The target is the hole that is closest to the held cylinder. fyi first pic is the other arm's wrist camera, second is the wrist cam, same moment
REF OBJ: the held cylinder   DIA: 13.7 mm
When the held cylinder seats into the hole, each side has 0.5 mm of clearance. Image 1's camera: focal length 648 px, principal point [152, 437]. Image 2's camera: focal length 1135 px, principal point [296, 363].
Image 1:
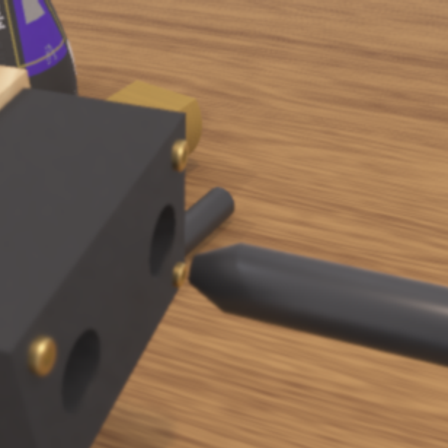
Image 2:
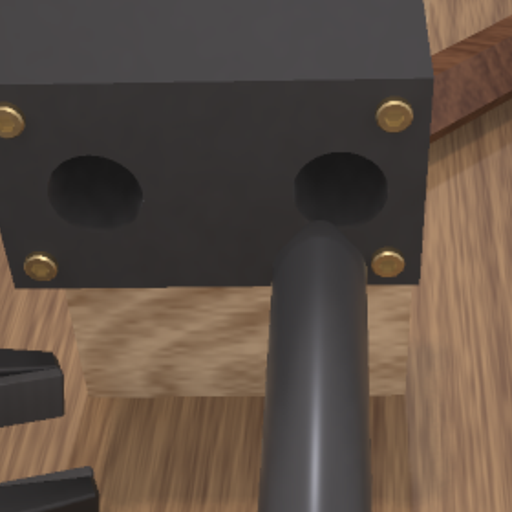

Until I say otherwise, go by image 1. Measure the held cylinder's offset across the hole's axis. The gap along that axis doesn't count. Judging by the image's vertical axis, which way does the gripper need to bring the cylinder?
Up

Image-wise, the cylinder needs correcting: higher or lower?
Higher

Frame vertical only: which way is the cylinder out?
Toward the bottom

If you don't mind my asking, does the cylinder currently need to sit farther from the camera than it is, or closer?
farther

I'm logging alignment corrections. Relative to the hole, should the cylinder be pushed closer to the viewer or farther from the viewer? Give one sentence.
It should be pushed farther from the viewer.
